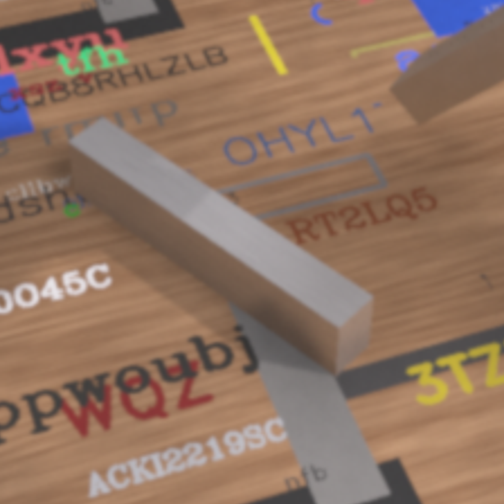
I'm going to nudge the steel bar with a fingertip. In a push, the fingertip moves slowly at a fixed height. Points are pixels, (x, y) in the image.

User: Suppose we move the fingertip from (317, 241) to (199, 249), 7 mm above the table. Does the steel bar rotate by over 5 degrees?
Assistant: No
